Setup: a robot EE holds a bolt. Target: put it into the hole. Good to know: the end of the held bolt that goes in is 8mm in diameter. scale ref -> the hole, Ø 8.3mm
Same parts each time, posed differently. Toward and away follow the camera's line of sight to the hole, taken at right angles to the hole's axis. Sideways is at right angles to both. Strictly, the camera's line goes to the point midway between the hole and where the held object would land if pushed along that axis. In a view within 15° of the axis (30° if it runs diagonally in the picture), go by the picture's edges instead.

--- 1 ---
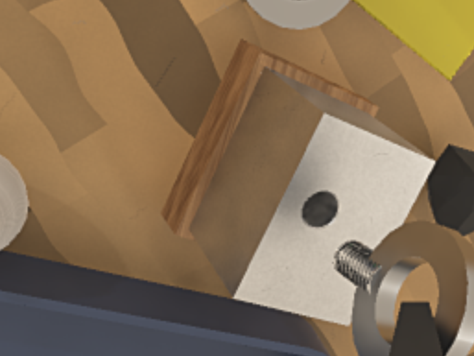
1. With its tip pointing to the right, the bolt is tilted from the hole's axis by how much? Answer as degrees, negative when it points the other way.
-7
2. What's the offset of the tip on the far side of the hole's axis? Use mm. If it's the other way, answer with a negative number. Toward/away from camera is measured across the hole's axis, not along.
5
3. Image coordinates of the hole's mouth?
[321, 210]

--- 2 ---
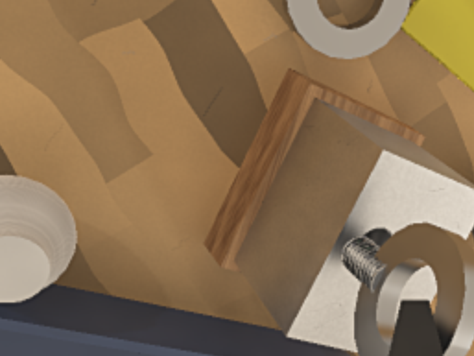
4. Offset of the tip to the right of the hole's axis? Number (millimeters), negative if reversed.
-4
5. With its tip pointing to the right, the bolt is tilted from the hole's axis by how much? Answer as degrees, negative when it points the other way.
-2
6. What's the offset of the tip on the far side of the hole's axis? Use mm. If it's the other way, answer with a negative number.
-3
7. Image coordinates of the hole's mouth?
[376, 247]

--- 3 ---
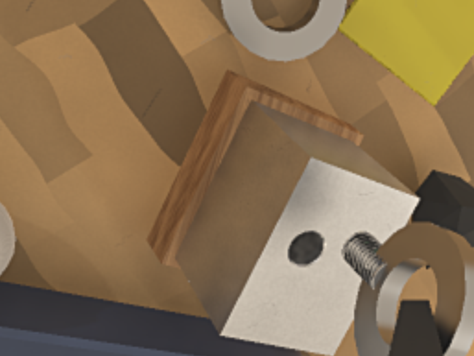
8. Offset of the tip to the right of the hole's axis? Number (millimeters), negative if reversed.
8
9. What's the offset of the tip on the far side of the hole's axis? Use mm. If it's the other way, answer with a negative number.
-1
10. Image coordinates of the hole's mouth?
[306, 249]

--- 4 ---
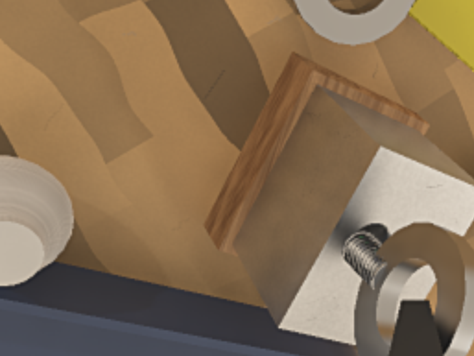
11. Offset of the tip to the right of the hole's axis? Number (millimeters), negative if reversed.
-3
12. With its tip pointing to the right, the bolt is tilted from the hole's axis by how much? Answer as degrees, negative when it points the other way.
-4
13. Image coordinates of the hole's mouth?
[371, 242]

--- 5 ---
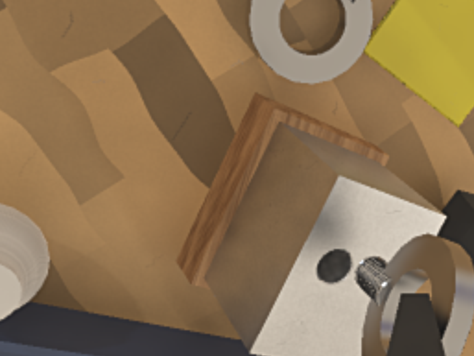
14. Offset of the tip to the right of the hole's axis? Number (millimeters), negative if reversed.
5
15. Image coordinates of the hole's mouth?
[335, 267]

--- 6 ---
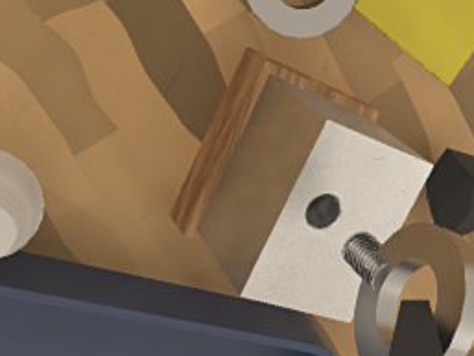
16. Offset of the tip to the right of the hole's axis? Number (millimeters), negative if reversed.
0
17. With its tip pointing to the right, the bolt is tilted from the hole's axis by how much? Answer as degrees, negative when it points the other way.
0
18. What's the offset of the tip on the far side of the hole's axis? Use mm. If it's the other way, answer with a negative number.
0
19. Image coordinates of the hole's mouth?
[324, 212]

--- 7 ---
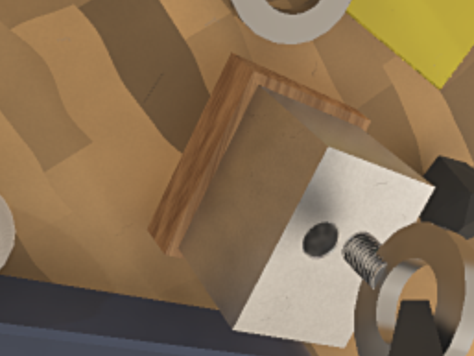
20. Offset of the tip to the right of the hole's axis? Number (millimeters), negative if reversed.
5
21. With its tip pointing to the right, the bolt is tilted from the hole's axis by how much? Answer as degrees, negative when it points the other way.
0
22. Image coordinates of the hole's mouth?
[321, 240]

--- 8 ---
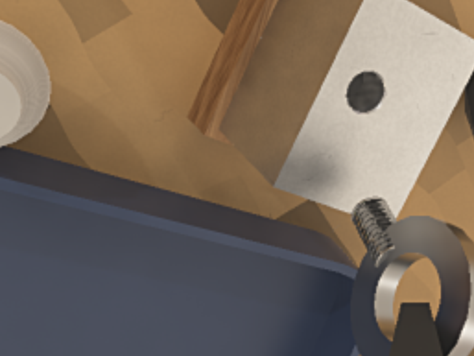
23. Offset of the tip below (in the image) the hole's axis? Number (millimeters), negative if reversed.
18
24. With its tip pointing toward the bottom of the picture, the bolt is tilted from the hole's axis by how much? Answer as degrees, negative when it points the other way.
-17
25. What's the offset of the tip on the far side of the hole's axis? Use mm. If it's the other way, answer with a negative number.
11
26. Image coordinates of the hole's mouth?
[366, 92]
